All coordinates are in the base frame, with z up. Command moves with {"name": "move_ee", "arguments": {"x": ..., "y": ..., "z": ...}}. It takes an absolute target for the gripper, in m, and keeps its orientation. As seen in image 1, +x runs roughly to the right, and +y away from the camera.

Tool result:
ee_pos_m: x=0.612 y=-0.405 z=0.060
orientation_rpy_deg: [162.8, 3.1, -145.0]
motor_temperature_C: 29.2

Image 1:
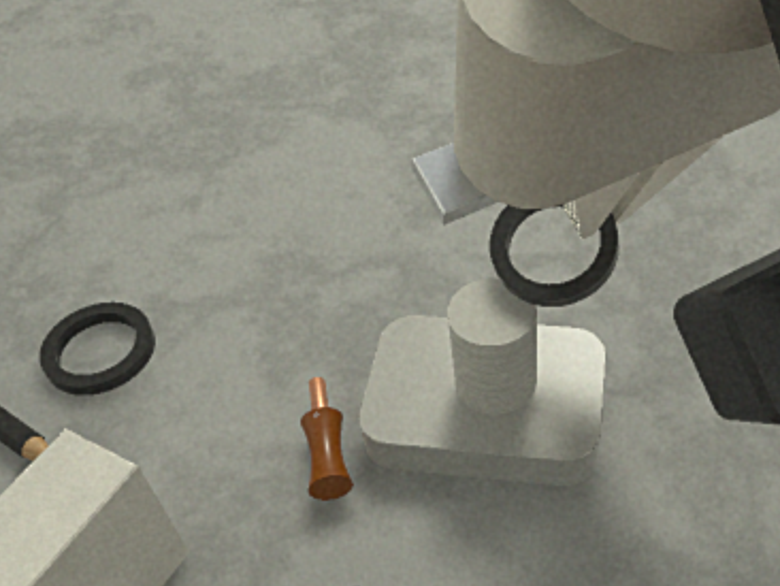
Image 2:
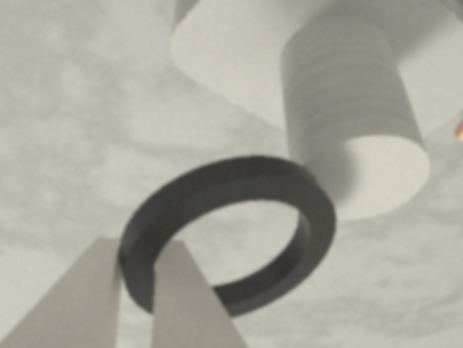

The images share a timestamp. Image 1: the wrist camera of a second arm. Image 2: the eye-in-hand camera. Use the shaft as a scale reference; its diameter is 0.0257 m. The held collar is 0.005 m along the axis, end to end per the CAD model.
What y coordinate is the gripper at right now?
-0.405

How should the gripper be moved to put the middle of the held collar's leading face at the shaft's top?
{"name": "move_ee", "arguments": {"x": 0.595, "y": -0.424, "z": 0.052}}

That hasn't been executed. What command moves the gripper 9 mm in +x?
{"name": "move_ee", "arguments": {"x": 0.621, "y": -0.405, "z": 0.060}}
